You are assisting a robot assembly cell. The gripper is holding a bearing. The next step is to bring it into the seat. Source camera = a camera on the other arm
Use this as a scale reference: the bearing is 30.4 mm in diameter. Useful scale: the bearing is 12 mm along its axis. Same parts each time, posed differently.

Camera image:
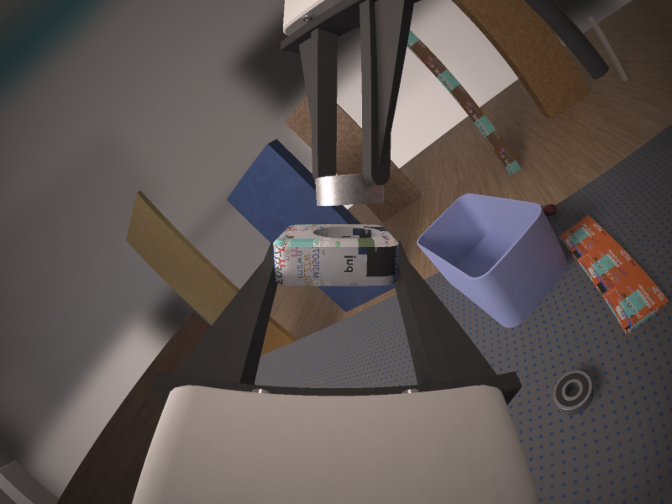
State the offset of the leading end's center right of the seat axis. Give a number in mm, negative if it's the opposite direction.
1

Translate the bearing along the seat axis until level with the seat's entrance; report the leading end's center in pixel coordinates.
(350, 230)

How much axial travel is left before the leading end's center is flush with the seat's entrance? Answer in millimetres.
12 mm

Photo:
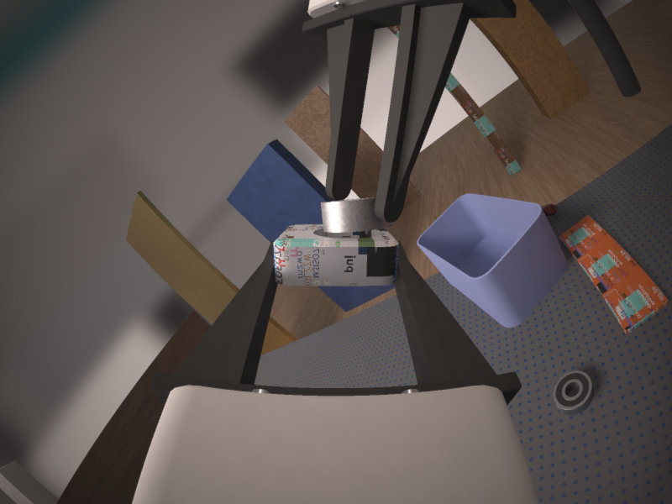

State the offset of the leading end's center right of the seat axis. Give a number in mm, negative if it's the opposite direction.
5

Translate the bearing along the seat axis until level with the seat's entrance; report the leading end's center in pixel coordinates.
(358, 233)

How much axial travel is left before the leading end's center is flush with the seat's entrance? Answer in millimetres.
3 mm

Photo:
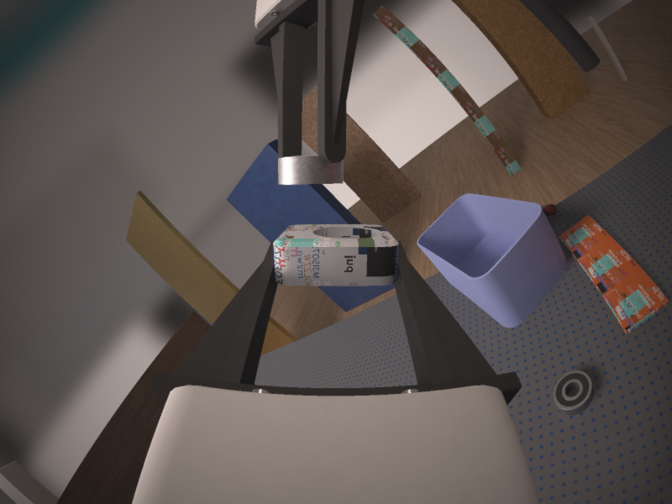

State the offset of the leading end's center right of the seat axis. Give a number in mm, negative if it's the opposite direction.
-17

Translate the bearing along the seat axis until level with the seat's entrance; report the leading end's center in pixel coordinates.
(311, 227)

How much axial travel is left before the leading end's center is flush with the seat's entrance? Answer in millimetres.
21 mm

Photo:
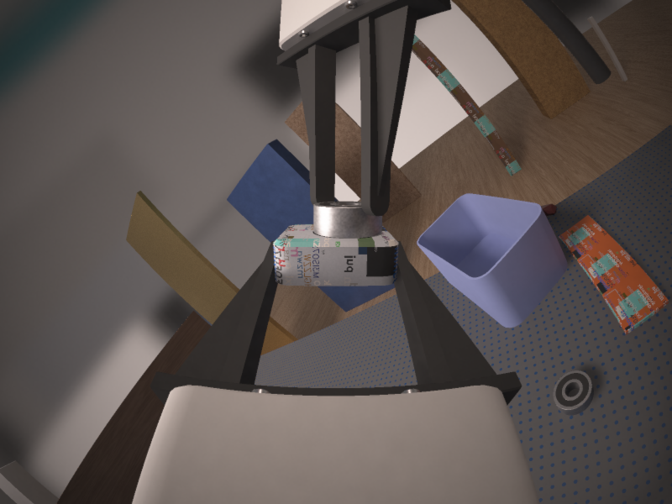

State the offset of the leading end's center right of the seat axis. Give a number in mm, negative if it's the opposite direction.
0

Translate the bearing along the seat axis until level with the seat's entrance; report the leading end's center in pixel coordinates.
(347, 231)

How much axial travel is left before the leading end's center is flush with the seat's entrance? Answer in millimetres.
0 mm

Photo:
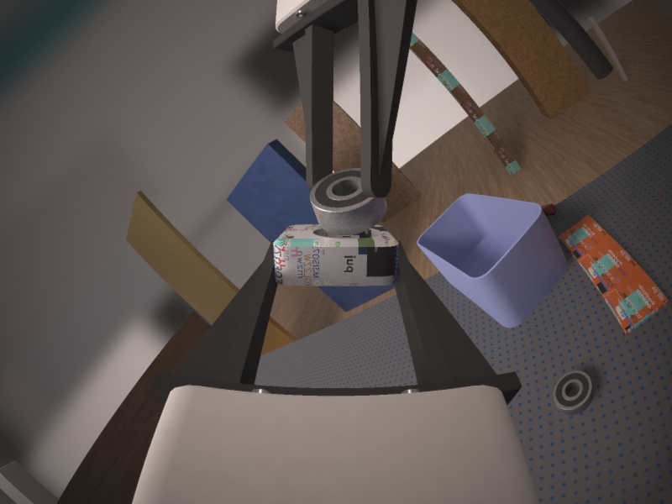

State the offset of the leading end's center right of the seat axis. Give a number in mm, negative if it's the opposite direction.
2

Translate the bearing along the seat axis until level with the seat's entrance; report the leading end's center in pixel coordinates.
(351, 232)

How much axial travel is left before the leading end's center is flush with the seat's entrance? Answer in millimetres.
10 mm

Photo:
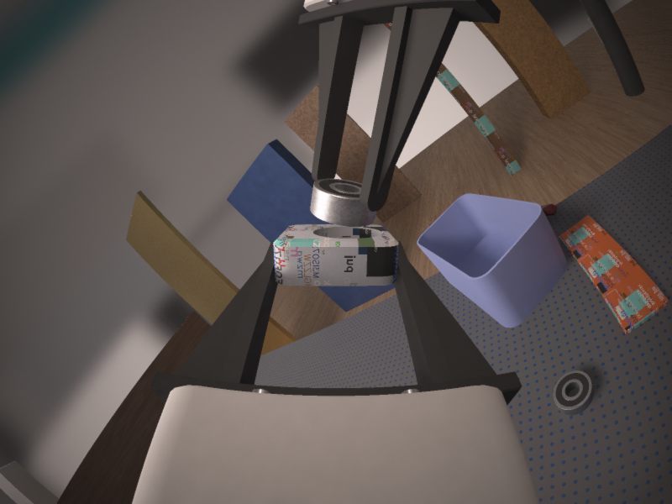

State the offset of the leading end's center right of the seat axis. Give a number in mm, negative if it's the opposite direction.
-2

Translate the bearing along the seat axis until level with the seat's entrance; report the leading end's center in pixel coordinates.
(342, 228)

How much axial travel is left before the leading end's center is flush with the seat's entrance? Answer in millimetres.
8 mm

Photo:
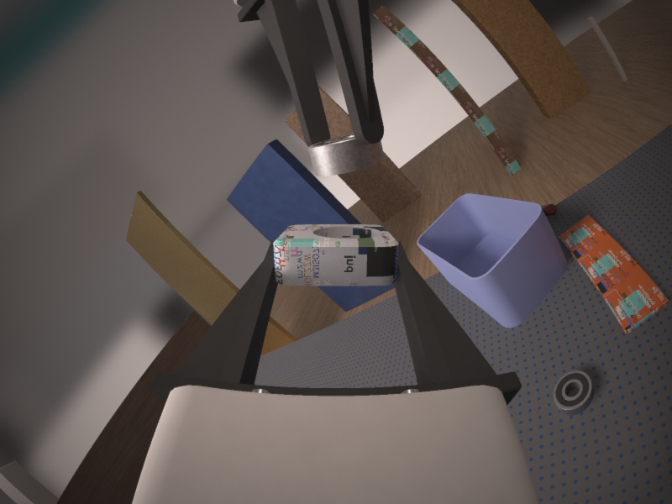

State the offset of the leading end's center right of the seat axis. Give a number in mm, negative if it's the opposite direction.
1

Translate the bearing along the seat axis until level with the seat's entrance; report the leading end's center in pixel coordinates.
(349, 232)

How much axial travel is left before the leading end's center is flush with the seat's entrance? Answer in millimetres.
29 mm

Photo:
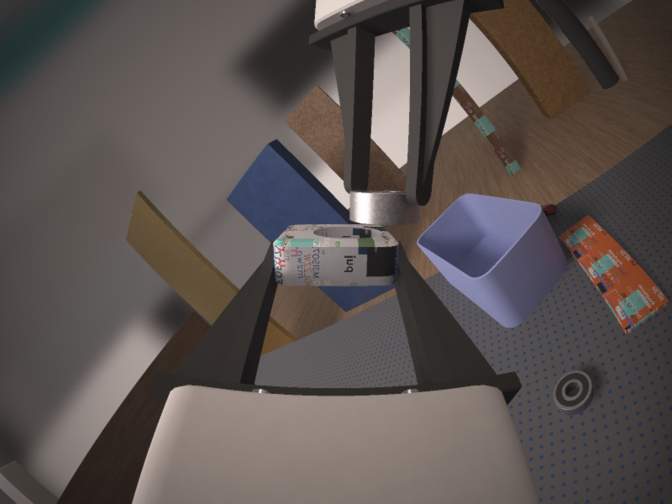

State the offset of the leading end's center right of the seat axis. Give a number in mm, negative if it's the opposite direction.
16

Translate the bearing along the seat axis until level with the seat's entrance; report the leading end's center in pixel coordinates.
(384, 233)

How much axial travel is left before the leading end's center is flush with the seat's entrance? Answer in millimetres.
6 mm
